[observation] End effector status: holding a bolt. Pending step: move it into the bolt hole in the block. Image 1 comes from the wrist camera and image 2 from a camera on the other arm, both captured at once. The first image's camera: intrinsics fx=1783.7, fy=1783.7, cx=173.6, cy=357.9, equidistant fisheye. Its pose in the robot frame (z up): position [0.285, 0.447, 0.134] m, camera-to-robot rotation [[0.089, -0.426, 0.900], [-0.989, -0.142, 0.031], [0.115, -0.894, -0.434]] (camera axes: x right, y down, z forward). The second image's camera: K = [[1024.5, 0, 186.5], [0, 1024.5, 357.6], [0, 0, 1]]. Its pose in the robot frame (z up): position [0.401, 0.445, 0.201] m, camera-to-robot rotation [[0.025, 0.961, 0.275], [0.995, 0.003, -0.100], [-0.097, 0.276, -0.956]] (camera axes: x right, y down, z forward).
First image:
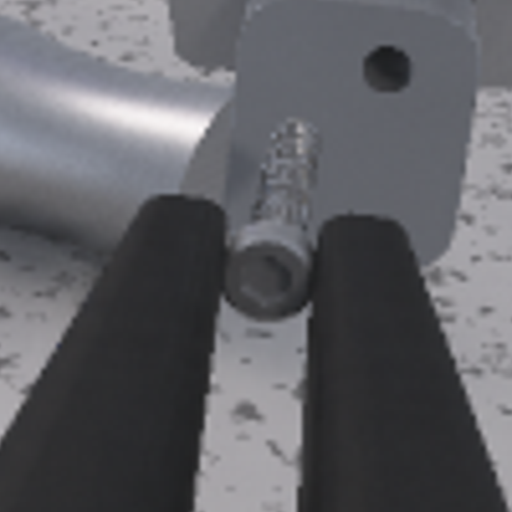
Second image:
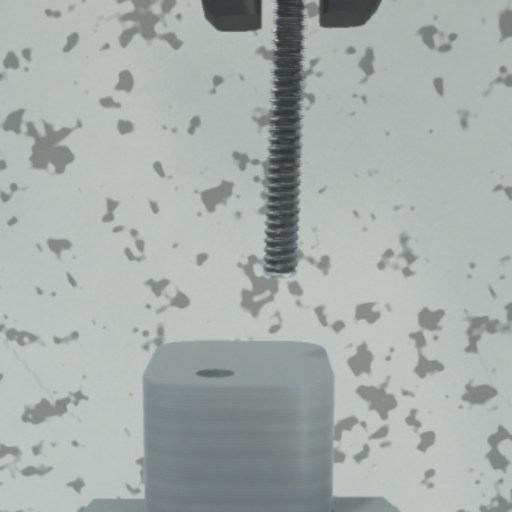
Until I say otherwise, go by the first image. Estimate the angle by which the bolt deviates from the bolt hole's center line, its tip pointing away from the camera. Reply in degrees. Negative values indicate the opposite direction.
6.7
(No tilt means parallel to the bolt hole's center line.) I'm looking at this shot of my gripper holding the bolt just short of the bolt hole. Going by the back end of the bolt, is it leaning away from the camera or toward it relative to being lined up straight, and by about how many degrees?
Toward the camera, 6.7°
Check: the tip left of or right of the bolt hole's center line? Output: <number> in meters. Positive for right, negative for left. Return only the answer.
-0.0073
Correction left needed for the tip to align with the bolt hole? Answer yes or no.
no
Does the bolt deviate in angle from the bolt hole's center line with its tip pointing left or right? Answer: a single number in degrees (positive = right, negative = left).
1.0
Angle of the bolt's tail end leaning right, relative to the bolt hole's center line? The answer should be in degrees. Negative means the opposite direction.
-1.0
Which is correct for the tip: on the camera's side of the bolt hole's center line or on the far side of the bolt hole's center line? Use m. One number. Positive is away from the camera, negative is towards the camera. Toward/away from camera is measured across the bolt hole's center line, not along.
0.0029
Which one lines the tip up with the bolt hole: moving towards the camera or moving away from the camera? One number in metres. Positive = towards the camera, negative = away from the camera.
0.0029
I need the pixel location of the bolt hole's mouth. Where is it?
(387, 69)
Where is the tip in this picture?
(296, 141)
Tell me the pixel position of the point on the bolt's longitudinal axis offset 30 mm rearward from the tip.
(270, 265)
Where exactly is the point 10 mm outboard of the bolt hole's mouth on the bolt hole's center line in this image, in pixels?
(387, 112)
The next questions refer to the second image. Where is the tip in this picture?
(280, 273)
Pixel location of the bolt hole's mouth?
(215, 373)
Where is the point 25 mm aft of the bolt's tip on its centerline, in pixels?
(289, 38)
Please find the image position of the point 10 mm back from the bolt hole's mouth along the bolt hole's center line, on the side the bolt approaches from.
(215, 283)
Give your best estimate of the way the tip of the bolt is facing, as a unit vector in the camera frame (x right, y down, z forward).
[-0.01, 0.95, 0.31]
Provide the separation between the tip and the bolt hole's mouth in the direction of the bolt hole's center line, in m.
0.0106 m
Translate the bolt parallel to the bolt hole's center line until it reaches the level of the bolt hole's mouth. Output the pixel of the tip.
(279, 367)
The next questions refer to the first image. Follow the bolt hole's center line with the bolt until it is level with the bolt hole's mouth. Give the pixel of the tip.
(302, 95)
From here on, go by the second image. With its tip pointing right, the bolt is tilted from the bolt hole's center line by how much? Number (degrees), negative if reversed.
-1.4
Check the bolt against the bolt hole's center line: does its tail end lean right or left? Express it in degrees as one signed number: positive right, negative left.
1.4
